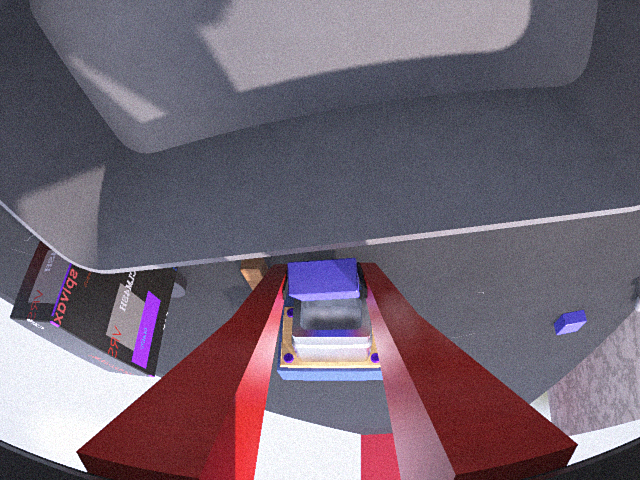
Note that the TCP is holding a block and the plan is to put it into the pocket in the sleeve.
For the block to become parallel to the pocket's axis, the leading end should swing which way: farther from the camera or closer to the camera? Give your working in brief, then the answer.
If it were straight, the block would be seen about 28° from end-on
It's seen about 8° from end-on
Its rear end leans 28 - 8 = 20° closer to the camera, so its leading end points farther from the camera
So: Closer
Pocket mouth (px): (331, 313)
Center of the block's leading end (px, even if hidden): (329, 285)
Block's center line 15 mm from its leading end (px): (326, 281)
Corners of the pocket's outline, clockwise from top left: (301, 297), (361, 296), (362, 329), (299, 329)
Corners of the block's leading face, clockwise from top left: (301, 273), (356, 270), (358, 296), (302, 299)
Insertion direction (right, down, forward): [0.06, 0.57, 0.82]
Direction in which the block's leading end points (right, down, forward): [0.12, 0.23, 0.96]
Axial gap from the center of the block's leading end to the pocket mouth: 29.9 mm
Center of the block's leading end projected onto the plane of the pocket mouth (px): (331, 310)
